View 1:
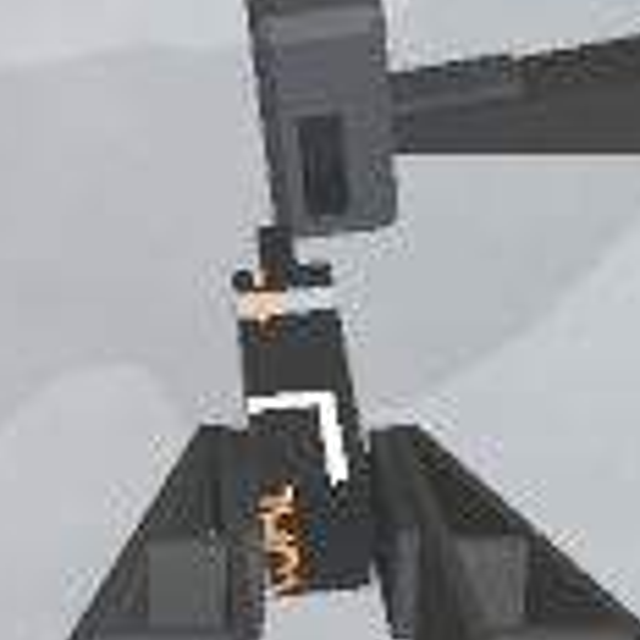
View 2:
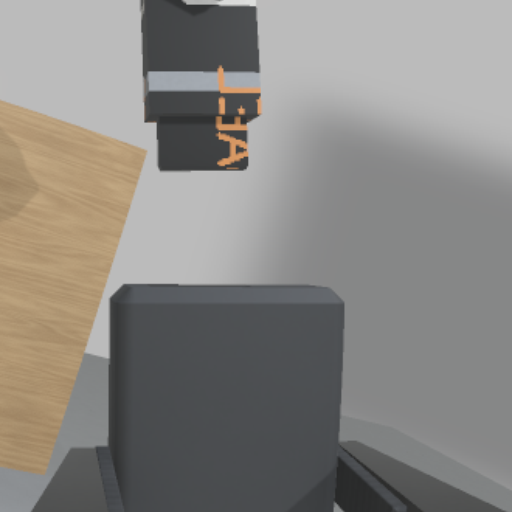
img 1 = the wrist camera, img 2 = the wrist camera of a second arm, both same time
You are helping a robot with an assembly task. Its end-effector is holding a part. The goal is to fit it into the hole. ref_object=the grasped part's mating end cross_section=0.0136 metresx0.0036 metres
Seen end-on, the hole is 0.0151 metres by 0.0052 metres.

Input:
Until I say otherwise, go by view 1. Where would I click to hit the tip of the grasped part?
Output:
[276, 269]
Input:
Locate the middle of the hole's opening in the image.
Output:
[324, 166]
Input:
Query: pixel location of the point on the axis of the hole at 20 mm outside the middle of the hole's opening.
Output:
[342, 289]
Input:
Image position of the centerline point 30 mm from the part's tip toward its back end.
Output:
[310, 491]
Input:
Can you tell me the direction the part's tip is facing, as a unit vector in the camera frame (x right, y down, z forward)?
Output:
[-0.06, -0.70, 0.71]
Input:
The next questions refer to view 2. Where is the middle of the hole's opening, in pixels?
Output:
[199, 285]
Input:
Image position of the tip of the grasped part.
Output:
[202, 170]
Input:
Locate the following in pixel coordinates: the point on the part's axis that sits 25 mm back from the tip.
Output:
[197, 12]
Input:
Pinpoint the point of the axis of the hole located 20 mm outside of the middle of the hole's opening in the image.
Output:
[199, 148]
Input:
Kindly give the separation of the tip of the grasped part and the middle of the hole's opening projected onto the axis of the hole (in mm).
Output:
17 mm
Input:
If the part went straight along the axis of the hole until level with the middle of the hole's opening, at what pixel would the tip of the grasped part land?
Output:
[202, 283]
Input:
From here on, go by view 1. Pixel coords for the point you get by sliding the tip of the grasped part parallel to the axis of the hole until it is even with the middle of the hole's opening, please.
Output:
[264, 162]
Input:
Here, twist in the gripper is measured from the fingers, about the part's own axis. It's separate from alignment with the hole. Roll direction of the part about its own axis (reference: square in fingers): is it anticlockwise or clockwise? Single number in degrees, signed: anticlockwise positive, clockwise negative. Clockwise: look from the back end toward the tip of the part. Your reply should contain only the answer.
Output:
+6
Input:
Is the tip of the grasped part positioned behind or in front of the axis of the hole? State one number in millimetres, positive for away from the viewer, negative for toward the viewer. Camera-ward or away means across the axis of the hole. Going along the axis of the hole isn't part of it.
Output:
-2
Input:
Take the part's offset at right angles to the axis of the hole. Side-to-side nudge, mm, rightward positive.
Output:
7 mm
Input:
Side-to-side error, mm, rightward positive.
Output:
-7 mm
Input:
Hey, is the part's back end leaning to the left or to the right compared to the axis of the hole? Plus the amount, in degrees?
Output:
right, 2°
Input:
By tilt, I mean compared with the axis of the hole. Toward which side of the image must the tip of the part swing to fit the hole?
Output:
Right
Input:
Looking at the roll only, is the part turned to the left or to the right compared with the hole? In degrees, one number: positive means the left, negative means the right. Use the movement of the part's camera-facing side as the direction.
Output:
-2
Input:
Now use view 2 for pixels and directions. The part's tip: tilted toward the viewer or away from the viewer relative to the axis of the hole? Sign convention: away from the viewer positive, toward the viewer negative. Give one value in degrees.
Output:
+2
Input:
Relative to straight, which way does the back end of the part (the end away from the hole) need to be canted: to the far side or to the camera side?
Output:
Far side
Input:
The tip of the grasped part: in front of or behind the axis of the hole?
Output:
behind
